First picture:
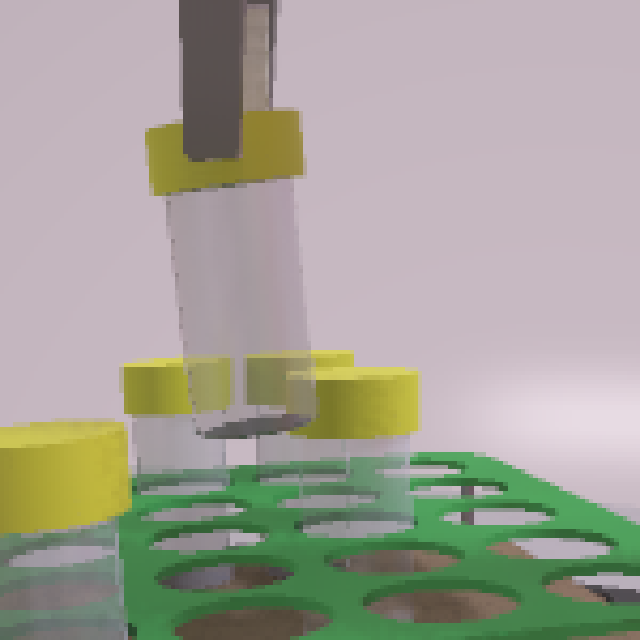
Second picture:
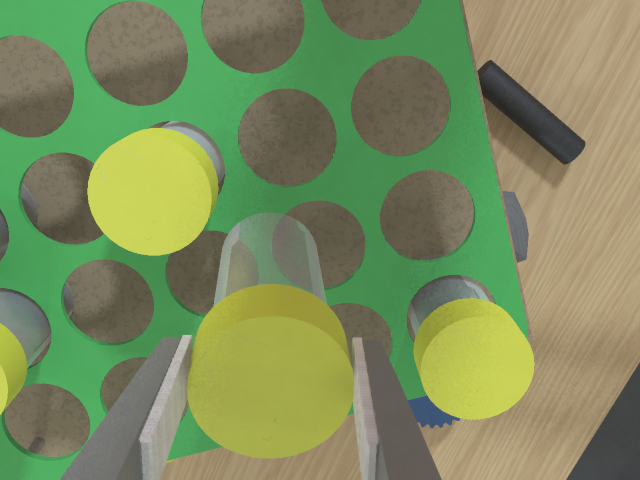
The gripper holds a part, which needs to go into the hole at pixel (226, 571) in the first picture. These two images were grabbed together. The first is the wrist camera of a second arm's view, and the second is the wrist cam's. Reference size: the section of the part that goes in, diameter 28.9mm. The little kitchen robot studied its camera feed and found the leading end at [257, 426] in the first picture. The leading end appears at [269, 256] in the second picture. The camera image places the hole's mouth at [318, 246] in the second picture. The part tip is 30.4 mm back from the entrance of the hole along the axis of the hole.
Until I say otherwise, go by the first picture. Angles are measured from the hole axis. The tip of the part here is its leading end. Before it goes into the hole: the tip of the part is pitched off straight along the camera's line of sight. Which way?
Away from the lens
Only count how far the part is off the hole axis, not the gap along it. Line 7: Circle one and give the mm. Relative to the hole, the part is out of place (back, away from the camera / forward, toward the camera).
Back, away from the camera, 14 mm
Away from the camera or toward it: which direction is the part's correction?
Toward the camera.
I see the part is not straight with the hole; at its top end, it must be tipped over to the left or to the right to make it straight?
It must be tipped to the right.
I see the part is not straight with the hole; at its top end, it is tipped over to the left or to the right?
It is tipped to the left.
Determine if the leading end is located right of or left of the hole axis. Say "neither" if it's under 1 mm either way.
right
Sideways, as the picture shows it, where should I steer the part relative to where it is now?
Further left
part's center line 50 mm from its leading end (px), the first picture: [231, 211]
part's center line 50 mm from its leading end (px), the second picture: [270, 339]
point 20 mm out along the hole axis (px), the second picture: [319, 265]
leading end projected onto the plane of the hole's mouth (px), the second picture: [274, 228]
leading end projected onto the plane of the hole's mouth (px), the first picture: [263, 555]
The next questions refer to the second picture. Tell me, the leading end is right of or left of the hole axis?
left
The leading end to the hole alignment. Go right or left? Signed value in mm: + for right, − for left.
16
